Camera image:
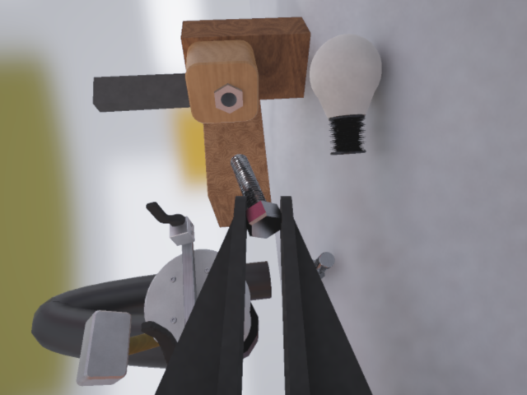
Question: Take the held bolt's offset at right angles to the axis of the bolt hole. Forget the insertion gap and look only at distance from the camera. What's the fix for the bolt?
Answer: Move it toward the camera.
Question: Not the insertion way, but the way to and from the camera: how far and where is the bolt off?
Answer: 4.0 mm too far from the camera
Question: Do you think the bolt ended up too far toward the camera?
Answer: No
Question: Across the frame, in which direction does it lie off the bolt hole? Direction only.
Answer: right
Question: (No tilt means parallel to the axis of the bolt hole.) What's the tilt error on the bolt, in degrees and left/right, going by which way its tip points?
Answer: 10° left
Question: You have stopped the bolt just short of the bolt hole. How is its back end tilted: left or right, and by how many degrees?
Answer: Right, 10°
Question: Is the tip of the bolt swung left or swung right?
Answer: It's swung left.
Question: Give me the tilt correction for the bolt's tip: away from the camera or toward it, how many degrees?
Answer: Toward the camera, 3°
